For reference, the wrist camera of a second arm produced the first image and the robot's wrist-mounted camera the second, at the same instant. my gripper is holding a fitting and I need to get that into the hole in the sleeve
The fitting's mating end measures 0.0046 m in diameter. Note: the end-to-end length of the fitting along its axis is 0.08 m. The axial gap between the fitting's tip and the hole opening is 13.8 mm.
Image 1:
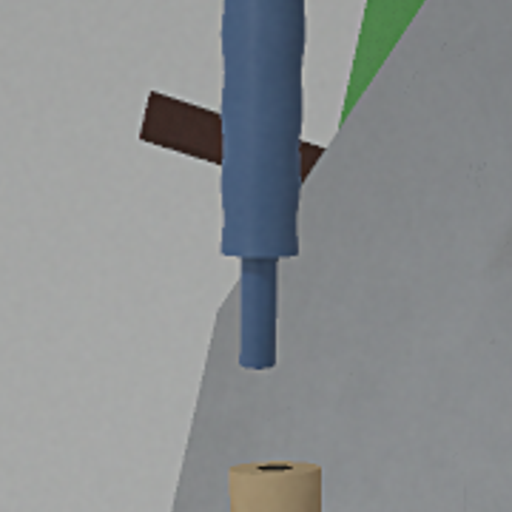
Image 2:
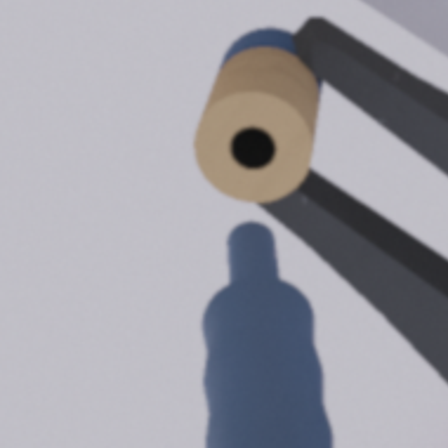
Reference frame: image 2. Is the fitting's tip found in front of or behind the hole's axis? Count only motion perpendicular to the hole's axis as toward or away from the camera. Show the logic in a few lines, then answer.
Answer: Image 2: tip at (251, 240), hole at (253, 148)
Image 1: tip at (257, 365), hole at (274, 467)
Let g be the gap along the axis, d the offset away from image 2's camera, and s the offset to the right in image 2
s ≈ 1.9 mm
In image 2 it looks 8.5 mm out along the axis: 0.39 g + 0.92 d - 0.02 s = 8.5
In image 1 it looks 13.1 mm out along the axis: 0.99 g - 0.08 d - 0.13 s = 13.1
Solving: g = 13.8 mm, d = 3.4 mm
Answer: Behind

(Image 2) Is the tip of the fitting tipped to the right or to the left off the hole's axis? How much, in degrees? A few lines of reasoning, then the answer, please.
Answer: Tip at (251, 240)
20 mm back along its center line: (262, 366)
If it were straight, that would be at (226, 349)
The difference has a component of 38.7 px to the right
At about 12.32 px/mm, that's 38.7 / 12.32 = 3.1 mm
Its tail end leans asin(3.1 / 20) = 9° that way, so its tip points to the left
Answer: Left, 9°

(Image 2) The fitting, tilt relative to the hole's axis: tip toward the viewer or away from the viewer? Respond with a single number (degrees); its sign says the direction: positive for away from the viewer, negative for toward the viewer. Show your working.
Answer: Tip at (251, 240)
20 mm back along its center line: (262, 366)
If it were straight, that would be at (226, 349)
The difference has a component of 10.2 px away from the viewer
At about 10.57 px/mm, that's 10.2 / 10.57 = 1.0 mm
Its tail end leans asin(1.0 / 20) = 3° that way, so its tip points toward the viewer
Answer: -3

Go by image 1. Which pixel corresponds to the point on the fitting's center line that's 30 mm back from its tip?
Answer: (262, 110)

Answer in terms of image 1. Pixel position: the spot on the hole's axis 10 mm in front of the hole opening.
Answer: (273, 392)

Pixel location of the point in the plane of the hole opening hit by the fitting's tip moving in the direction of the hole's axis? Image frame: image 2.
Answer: (263, 182)

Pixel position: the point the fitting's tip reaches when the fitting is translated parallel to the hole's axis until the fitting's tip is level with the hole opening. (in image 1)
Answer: (259, 472)
